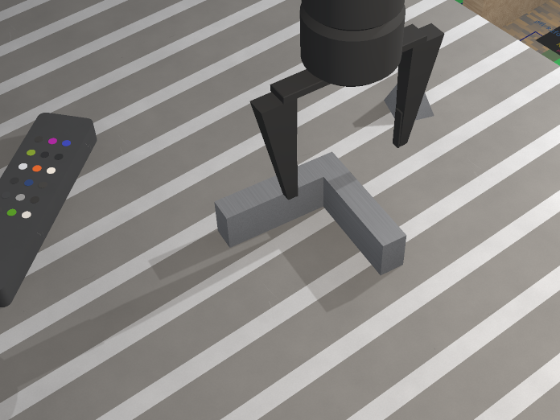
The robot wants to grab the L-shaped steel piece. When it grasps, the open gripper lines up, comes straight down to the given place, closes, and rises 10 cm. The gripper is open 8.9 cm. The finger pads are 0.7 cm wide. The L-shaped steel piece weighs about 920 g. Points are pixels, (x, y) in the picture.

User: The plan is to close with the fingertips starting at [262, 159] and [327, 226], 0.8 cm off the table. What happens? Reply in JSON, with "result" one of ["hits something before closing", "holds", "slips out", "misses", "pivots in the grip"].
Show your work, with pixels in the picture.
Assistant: Way in: clear.
The fingers overlap it by 2.4 cm from their tips.
Width at the pads: 1.9 cm
Once gripped, the pads press on it head-on.
Weight: about 920 g
Center of mass: [316, 208], 2.3 cm horizontally from the middle of where it's gripped
The pads can hold that.
Answer: {"result": "holds"}
